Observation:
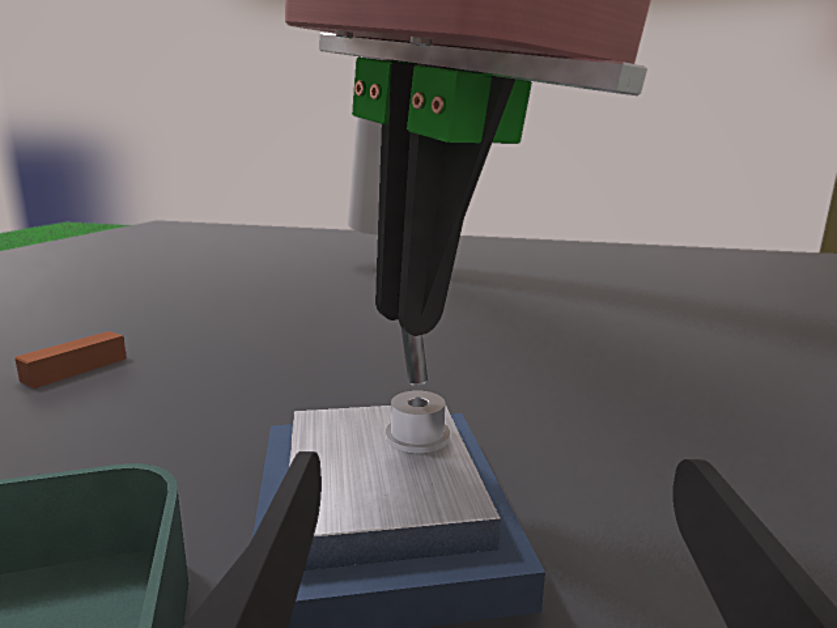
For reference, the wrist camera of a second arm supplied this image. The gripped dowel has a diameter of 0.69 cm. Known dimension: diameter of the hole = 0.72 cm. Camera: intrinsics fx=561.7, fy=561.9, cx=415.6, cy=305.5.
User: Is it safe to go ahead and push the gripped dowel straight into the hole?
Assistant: Not yet. Tilt the gripped dowel's rear end 8° right and 9° towards the camera, pivoting on its tip. Move the gripped dowel 2 mm away from the camera. Then slide it straight in.

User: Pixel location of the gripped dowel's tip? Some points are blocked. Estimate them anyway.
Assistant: (418, 383)

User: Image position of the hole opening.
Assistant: (418, 402)

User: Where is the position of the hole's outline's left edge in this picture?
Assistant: (408, 401)

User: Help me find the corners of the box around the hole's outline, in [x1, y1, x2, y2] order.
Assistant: [408, 397, 428, 406]

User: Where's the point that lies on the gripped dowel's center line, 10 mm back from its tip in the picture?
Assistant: (414, 355)

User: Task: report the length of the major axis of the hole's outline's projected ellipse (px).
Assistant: 20

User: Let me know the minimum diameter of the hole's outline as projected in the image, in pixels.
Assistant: 9

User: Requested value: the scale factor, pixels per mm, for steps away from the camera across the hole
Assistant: 1.3

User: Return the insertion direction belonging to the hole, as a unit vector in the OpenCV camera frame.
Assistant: [-0.01, 0.96, 0.28]

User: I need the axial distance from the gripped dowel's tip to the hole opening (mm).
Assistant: 8

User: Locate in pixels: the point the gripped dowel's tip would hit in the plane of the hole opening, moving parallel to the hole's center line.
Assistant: (418, 404)
